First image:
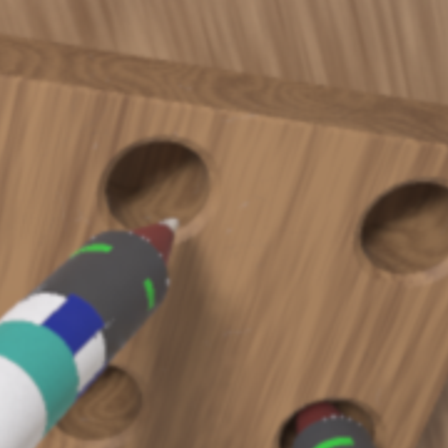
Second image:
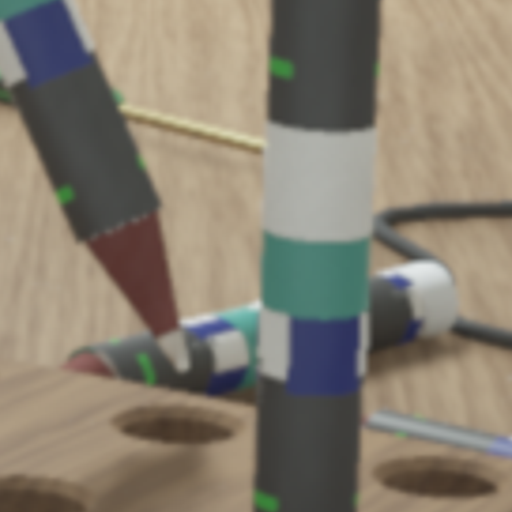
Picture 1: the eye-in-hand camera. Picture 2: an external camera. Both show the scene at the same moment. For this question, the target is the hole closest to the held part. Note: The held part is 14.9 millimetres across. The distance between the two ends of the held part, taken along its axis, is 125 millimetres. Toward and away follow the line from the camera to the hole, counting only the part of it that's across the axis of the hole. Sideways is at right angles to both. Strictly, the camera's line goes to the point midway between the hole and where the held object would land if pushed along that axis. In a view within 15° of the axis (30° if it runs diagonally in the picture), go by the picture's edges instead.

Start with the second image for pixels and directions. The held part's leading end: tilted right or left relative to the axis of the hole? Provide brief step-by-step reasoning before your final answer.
Leading end at [184, 369]
50 mm back along its center line: [50, 67]
If it were straight, that would be at [192, 47]
The difference has a component of 143.1 px left
At about 6.63 px/mm, that's 143.1 / 6.63 = 21.6 mm
Its back end leans asin(21.6 / 50) = 26° that way, so its leading end points right
=> right
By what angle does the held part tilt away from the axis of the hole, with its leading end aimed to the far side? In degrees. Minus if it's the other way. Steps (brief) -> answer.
If it were straight, the held part would be seen about 74° from end-on
It's seen about 88° from end-on
Its back end leans 88 - 74 = 14° to the far side, so its leading end points to the near side
=> -14
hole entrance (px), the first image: [158, 192]
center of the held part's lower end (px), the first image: [173, 222]
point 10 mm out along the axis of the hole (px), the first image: [167, 217]
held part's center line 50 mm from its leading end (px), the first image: [53, 344]
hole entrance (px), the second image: [178, 424]
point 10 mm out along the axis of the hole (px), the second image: [179, 363]
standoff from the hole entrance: 9.4 mm
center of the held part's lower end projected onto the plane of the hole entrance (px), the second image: [183, 427]
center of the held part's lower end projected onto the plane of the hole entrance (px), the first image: [165, 199]
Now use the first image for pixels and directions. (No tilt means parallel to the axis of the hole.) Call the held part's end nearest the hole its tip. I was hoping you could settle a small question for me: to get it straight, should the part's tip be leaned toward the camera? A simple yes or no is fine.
Yes
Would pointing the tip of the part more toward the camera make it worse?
No
